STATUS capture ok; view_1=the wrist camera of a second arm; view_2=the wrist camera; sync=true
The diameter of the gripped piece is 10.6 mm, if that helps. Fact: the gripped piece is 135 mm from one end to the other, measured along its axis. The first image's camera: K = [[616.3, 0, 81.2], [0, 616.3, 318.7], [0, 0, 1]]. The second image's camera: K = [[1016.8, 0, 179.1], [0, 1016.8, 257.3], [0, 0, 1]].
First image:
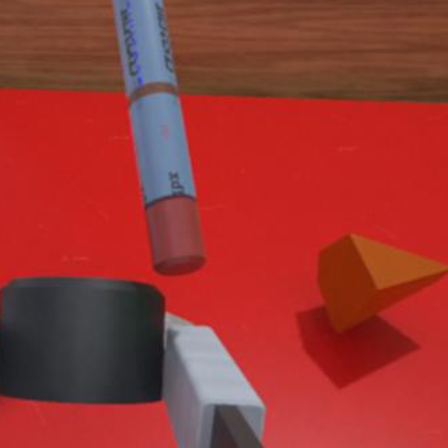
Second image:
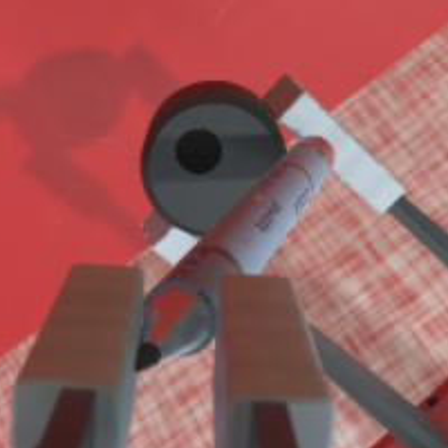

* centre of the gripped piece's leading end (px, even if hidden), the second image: [313, 156]
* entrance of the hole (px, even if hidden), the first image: [85, 286]
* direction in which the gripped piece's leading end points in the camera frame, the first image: [0.12, 0.97, -0.23]

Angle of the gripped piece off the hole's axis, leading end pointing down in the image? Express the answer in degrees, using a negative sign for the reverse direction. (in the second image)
1
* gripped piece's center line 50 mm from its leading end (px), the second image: [274, 203]
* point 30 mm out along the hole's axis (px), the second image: [197, 180]
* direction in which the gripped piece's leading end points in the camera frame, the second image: [0.27, -0.27, 0.92]
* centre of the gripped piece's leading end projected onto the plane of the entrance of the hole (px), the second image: [312, 154]
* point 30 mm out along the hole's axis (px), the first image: [90, 156]
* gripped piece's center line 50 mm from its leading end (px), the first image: [144, 47]
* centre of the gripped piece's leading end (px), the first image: [180, 269]

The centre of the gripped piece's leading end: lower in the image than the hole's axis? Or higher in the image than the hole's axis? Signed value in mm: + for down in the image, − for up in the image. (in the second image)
0.6

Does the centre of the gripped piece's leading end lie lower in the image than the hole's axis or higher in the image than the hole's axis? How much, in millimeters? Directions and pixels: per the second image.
lower, 0.6 mm

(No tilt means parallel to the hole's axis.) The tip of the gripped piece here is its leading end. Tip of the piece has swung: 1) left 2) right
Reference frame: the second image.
2

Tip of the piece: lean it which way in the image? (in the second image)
Left
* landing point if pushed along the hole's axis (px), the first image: [179, 281]
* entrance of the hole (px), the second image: [198, 151]

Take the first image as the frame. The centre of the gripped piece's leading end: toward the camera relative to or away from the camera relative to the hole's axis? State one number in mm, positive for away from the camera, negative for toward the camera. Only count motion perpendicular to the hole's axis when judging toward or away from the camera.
-19.0

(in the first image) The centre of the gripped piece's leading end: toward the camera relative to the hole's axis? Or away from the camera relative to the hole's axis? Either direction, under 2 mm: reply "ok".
toward
